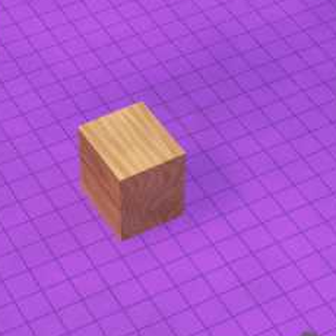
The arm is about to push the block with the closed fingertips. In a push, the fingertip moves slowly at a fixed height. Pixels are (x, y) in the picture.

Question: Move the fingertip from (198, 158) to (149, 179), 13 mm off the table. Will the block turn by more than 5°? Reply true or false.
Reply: false
